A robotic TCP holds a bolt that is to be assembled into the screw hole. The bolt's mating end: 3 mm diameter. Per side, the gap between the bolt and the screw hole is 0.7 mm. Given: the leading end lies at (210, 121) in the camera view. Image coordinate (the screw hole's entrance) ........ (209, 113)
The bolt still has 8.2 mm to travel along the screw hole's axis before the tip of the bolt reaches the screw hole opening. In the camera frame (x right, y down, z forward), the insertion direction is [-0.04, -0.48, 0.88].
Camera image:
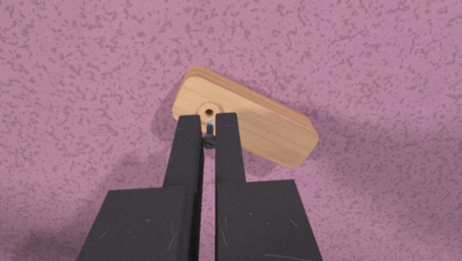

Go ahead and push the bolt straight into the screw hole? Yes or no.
No. Shift the bolt 1 mm left. Then push it straight in.

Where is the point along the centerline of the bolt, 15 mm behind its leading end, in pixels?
(209, 138)

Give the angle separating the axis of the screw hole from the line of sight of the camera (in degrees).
25°

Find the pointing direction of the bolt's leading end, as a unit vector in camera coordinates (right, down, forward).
[-0.04, -0.48, 0.88]

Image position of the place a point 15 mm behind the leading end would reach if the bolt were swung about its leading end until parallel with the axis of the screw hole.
(209, 138)

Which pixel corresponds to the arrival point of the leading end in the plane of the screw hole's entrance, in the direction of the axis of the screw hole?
(210, 113)
